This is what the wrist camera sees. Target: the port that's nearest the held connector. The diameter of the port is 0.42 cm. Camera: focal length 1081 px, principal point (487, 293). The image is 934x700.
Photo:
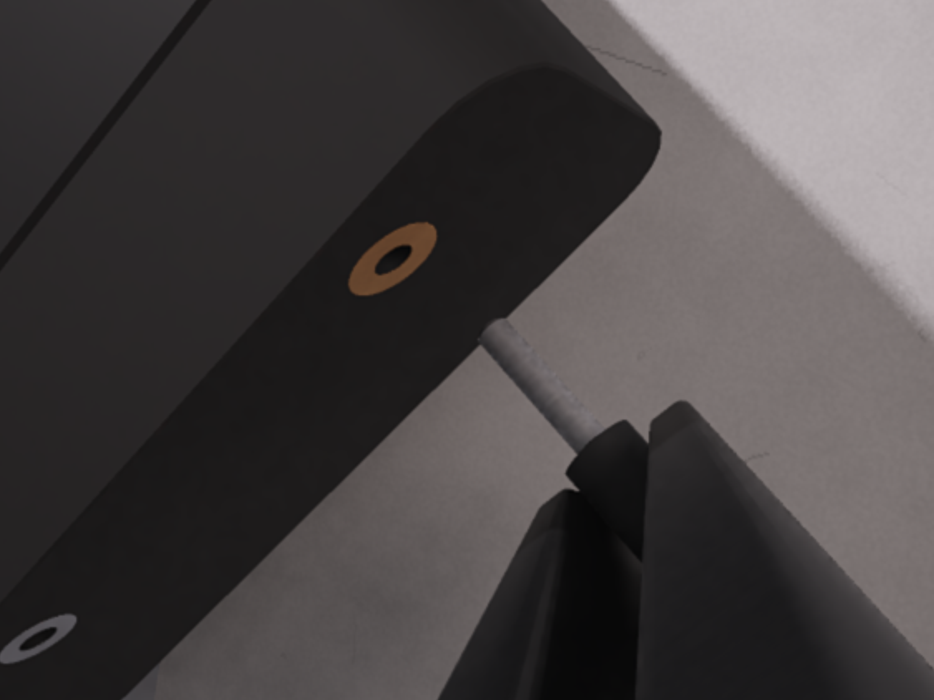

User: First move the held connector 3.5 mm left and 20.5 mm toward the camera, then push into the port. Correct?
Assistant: Not yet. Tilt the held connector's back end 3° left, pivoting on its tip. Then make that move, and guide it straight in.
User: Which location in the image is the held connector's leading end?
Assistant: (489, 327)
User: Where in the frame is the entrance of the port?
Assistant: (393, 259)
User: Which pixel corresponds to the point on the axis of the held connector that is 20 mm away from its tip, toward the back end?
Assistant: (609, 462)
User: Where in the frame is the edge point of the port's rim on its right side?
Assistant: (411, 245)
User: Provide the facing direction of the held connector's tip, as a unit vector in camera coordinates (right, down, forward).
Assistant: [-0.62, -0.69, 0.37]
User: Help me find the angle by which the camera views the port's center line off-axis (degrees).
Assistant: 65°
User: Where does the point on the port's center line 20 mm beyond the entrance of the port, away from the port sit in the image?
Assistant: (518, 424)
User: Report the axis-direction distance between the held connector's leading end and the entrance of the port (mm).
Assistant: 4.0 mm
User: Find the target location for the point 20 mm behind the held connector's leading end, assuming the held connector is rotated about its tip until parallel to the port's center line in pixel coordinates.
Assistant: (601, 470)
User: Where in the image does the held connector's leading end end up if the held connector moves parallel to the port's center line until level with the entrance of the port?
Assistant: (468, 300)
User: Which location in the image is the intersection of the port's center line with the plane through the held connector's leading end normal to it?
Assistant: (417, 291)
